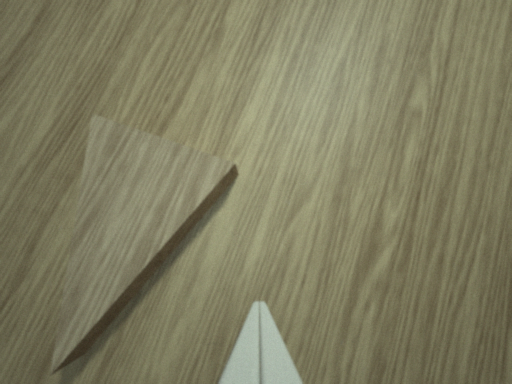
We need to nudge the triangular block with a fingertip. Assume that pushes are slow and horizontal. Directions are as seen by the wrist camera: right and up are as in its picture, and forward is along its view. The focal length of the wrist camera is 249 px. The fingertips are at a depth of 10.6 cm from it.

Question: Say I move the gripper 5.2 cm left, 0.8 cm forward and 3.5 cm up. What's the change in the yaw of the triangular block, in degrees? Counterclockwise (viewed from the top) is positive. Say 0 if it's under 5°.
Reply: 0
